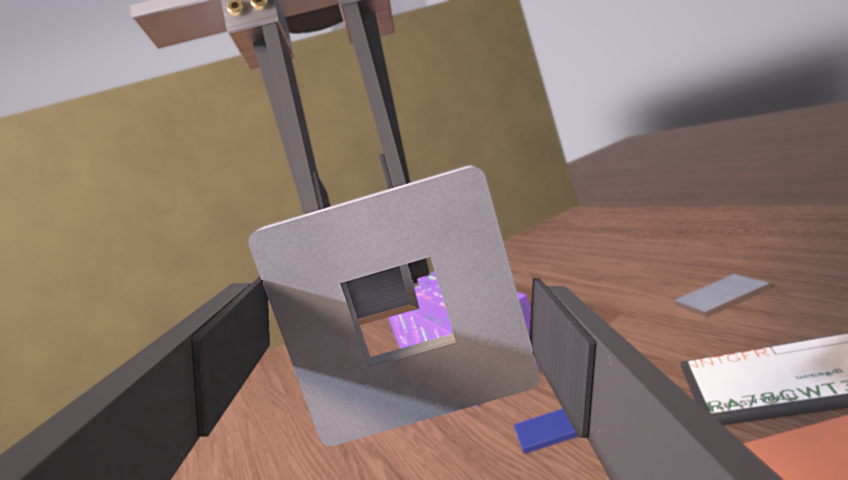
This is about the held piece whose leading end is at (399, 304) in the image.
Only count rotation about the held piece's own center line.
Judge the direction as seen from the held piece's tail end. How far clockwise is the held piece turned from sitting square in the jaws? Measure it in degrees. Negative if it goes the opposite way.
-17.4
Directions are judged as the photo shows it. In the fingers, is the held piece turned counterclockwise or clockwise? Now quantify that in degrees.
Counterclockwise, 17.4°
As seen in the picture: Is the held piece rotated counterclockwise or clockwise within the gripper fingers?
Counterclockwise
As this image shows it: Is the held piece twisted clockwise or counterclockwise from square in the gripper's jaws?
Counterclockwise
